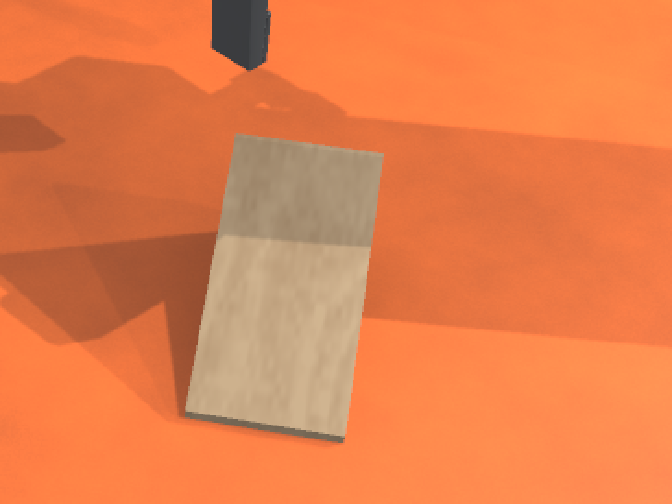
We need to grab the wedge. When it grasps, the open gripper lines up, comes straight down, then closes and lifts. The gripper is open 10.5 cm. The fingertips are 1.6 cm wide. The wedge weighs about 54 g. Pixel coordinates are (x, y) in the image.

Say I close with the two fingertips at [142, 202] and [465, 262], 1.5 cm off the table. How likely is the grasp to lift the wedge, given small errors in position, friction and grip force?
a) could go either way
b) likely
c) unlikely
b
